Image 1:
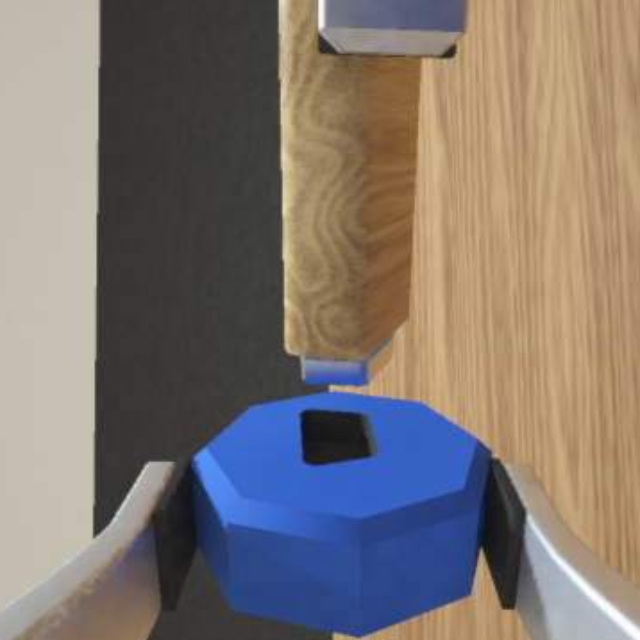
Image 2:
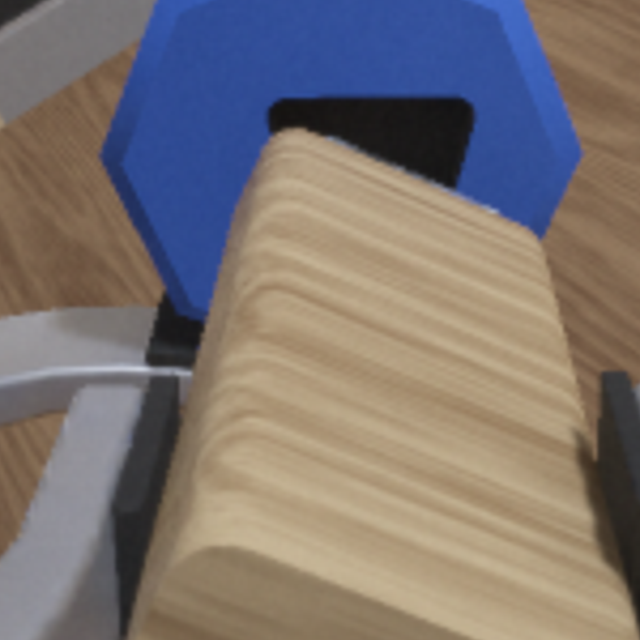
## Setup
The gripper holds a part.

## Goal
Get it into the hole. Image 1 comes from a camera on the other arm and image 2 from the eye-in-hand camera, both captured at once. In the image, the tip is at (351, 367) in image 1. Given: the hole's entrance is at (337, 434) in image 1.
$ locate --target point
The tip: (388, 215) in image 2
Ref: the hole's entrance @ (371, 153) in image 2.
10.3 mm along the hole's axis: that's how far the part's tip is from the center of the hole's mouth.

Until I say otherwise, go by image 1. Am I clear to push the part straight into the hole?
No. Turn the part 26° counterclockwise, as seen from its rear end. Move the part 2.1 mm left and 1.8 mm towards the camera. Then slide it straight in.
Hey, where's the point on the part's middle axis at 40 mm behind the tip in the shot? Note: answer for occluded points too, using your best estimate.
(356, 82)
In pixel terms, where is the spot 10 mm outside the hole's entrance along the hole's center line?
(337, 374)
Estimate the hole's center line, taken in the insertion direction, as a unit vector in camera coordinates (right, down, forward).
[-0.02, 0.94, 0.35]
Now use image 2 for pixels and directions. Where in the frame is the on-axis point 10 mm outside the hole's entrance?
(370, 190)
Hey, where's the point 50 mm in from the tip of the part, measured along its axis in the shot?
(390, 519)
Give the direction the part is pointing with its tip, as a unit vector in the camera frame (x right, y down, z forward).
[-0.01, -0.32, 0.95]
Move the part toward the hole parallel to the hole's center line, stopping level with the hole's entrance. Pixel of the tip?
(388, 176)
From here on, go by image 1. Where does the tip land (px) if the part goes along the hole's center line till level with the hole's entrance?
(350, 429)
